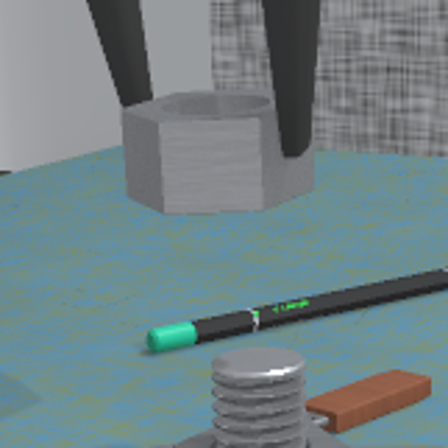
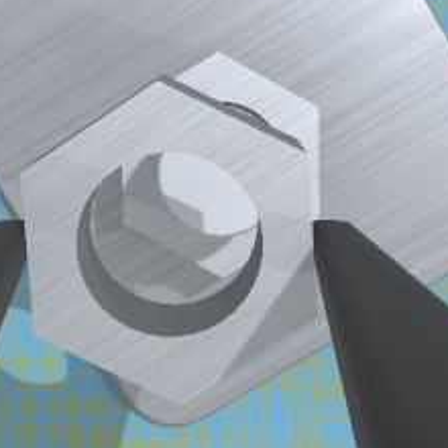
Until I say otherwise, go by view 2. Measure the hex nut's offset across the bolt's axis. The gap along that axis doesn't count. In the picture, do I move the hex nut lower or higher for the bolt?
Move it higher in the picture.

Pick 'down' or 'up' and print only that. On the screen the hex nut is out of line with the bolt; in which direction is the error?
down

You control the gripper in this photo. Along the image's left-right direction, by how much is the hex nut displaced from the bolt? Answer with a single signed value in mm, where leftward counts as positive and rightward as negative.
+5.8 mm

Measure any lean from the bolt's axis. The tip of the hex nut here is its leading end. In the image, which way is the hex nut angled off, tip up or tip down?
Tip up

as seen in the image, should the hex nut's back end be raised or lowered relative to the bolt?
it should be raised.

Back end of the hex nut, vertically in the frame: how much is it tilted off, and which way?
2°, down
